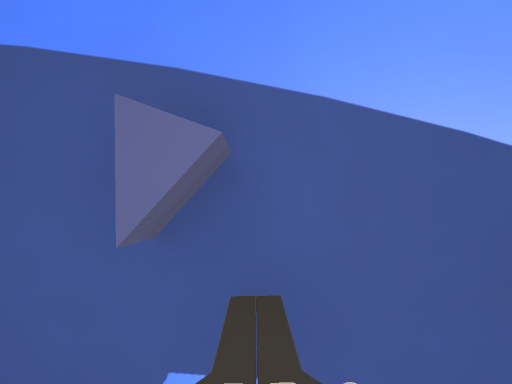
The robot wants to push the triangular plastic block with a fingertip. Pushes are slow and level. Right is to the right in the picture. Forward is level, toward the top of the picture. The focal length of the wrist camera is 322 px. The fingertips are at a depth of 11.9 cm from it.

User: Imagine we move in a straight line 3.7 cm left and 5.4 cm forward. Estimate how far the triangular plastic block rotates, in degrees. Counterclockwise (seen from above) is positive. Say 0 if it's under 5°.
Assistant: -47
